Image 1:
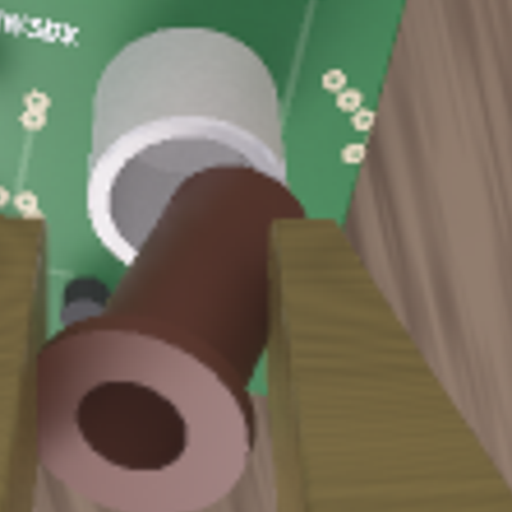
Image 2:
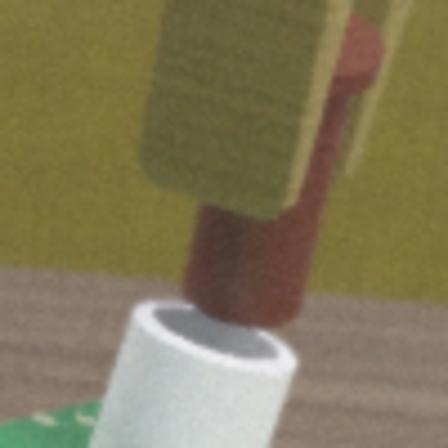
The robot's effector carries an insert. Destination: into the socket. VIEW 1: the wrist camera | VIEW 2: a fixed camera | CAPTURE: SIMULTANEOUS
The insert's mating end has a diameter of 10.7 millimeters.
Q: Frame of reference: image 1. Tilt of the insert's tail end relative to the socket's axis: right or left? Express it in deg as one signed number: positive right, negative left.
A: -16
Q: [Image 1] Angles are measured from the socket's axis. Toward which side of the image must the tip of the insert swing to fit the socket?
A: Left
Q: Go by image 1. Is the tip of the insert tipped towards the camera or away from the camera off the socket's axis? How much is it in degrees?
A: away, 3 degrees
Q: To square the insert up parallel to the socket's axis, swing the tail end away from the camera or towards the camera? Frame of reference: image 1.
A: away
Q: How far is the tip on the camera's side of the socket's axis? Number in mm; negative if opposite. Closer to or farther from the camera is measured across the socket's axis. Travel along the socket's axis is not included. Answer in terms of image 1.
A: -0.5
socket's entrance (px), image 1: [188, 203]
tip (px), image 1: [238, 228]
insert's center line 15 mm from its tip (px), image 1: [180, 337]
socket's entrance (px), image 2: [216, 333]
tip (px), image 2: [241, 295]
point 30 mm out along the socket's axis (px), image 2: [328, 4]
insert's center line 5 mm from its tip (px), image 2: [252, 246]
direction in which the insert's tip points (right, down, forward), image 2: [-0.19, 0.78, 0.59]
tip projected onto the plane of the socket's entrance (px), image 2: [230, 328]
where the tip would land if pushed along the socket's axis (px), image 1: [236, 206]
